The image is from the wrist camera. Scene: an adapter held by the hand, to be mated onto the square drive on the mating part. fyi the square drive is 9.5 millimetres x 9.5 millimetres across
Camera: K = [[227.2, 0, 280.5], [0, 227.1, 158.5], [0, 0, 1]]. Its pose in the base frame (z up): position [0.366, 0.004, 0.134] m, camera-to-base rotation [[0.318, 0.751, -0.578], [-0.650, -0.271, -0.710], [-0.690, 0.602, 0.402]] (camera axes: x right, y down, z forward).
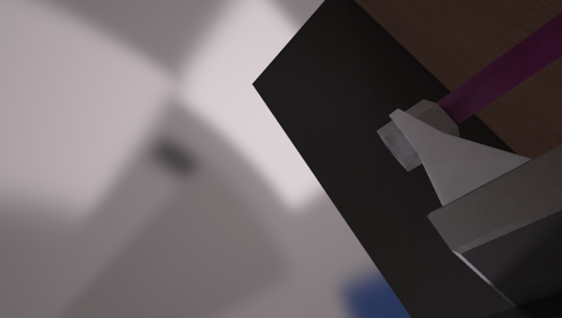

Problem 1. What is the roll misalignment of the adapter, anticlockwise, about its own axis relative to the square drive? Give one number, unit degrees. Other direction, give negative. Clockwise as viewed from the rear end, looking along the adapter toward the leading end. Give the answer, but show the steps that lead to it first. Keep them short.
Across its leading end, its midline runs from (426, 106) to (459, 133)
Matched to the square drive, that would run from (430, 115) to (455, 124)
So it's rolled about 32° clockwise
=> -32

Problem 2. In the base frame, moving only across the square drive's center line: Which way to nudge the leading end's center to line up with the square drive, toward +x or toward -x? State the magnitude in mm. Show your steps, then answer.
Move toward the bottom of the picture ≈ -0.8 mm, along [0.92, -0.40, 0.00]
Move away from the viewer ≈ 1.8 mm, along [-0.40, -0.92, 0.00]
x: -0.8 × 0.92 + 1.8 × -0.4 = -1.5 mm
=> -x, 1.5 mm

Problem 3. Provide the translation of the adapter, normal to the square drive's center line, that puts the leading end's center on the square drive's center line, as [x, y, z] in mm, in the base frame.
[-1.5, -1.3, 0.0]

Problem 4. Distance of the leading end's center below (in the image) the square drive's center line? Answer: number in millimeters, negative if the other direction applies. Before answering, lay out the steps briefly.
Leading end at (442, 119), square drive at (446, 113)
Gap along the axis ≈ 3.0 mm
Pushed straight on, it lands at (449, 114)
Its miss has a component of 2.1 px toward the bottom of the picture
Scale that way ≈ 2.52 px/mm
Offset = 2.1 / 2.52 = 0.8 mm
=> 0.8

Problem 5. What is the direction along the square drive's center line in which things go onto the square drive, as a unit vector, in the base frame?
[0.00, 0.00, -1.00]

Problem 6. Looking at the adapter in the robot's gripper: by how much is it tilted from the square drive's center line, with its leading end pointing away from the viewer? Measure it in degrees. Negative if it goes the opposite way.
6

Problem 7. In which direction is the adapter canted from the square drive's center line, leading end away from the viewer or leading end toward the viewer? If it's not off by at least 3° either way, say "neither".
away
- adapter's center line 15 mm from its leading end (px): (408, 140)
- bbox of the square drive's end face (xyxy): [435, 102, 459, 124]
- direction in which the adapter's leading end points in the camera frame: [0.76, -0.57, -0.32]
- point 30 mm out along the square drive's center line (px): (384, 156)
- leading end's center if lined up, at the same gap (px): (439, 118)
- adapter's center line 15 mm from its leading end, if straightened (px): (409, 141)
